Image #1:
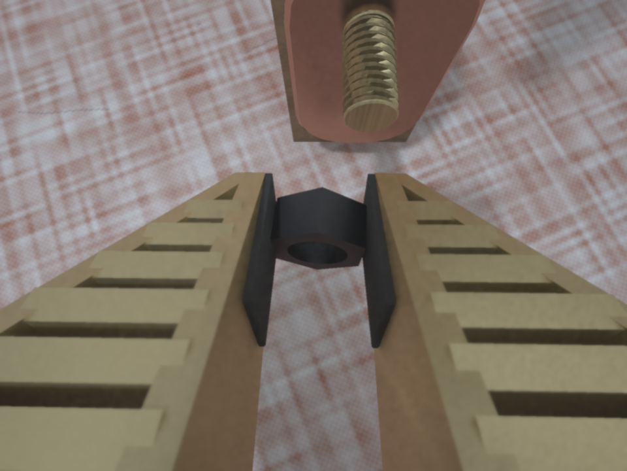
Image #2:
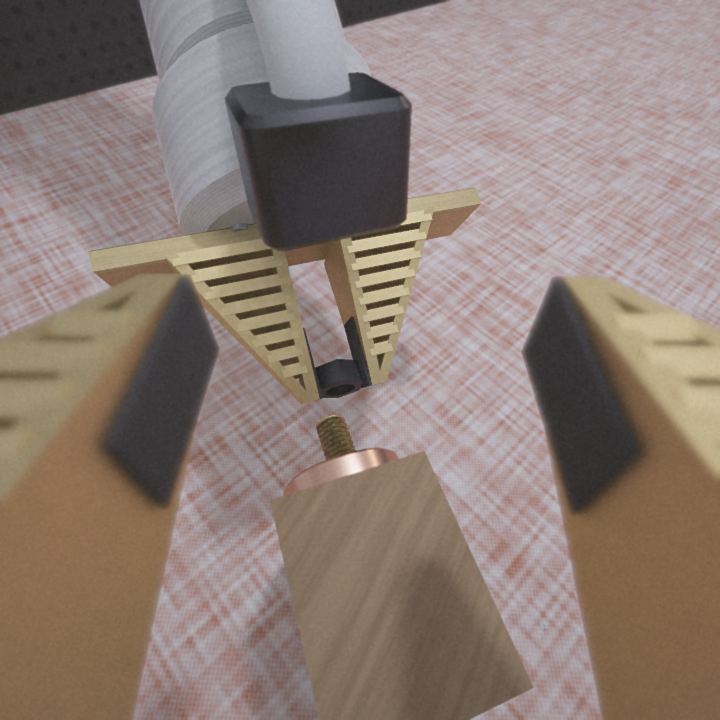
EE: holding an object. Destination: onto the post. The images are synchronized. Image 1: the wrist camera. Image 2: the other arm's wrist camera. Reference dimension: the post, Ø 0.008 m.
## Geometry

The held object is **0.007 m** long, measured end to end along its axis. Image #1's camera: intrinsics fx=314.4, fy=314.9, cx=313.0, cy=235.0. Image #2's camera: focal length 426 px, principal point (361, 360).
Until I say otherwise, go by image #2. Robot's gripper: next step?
Swing the object's back end 7 deg left and 12 deg away from the camera, pivoting on its leading end. Move the object 5.7 mm left and 7.0 mm towards the camera. Then slide it straight on.
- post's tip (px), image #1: (370, 118)
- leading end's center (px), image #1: (321, 212)
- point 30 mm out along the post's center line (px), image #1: (376, 341)
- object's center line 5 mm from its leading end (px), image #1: (318, 242)
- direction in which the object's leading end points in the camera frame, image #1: [0.10, -0.91, 0.41]
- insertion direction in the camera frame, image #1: [0.01, -0.98, 0.19]
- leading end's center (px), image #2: (340, 390)
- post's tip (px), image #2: (329, 422)
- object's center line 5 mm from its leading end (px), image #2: (336, 374)
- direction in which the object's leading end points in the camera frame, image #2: [0.23, 0.90, -0.36]
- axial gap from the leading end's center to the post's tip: 12.0 mm
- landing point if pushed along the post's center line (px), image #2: (353, 425)
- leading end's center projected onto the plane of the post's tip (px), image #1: (322, 139)
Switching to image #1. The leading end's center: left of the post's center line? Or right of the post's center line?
left
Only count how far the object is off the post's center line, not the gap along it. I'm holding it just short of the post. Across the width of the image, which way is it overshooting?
To the left.
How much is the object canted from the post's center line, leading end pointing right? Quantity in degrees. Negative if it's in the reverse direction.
+4
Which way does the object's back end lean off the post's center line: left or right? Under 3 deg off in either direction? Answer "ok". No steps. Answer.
left
